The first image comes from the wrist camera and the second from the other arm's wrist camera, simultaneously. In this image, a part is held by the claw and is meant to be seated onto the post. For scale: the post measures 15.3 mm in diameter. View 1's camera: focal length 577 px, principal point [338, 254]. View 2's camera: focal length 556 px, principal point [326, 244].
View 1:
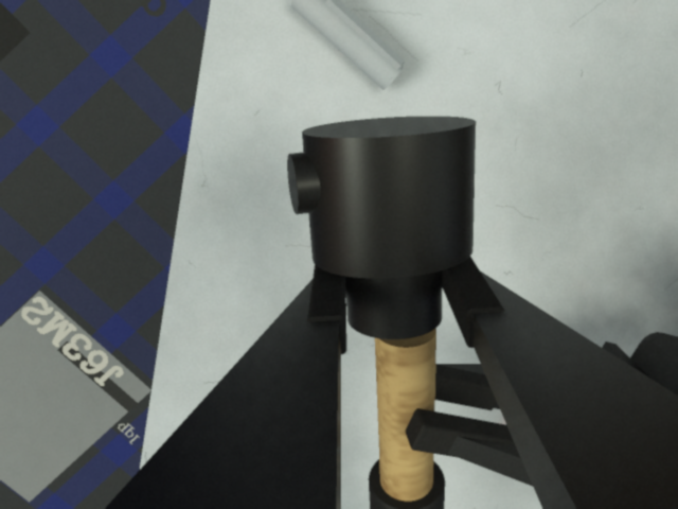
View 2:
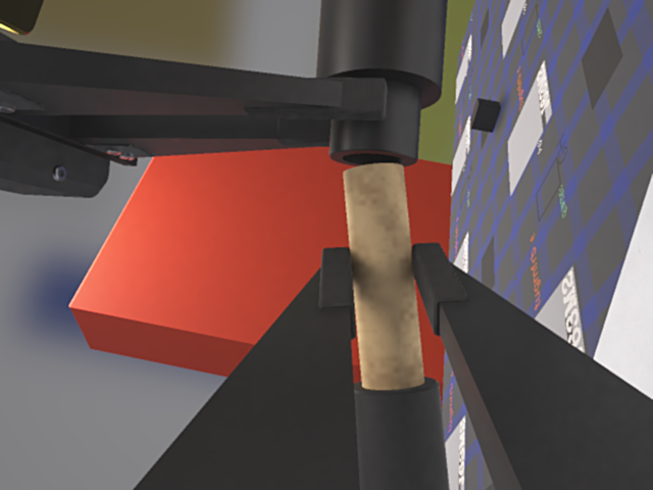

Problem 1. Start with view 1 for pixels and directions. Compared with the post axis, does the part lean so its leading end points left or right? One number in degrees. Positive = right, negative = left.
+0.7
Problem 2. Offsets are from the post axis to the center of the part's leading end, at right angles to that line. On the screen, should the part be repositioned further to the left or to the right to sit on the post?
It should be repositioned further to the right.
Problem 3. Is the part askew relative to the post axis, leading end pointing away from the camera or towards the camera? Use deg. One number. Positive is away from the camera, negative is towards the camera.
-9.1
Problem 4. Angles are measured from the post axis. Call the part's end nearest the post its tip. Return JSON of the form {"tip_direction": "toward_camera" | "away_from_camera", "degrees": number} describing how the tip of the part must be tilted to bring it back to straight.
{"tip_direction": "away_from_camera", "degrees": 9.1}
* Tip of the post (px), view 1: [405, 328]
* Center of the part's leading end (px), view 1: [394, 318]
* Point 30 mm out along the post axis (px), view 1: [404, 218]
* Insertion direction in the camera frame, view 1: [0.06, 0.88, 0.48]
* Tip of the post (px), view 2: [373, 170]
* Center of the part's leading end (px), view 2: [373, 160]
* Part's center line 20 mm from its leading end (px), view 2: [378, 83]
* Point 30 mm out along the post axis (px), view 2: [362, 55]
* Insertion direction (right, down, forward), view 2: [0.09, 0.99, -0.07]
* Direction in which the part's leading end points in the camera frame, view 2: [-0.07, 1.00, -0.04]
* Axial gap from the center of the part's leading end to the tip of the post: 3.2 mm
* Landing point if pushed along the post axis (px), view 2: [374, 172]
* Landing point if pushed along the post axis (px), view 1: [394, 328]
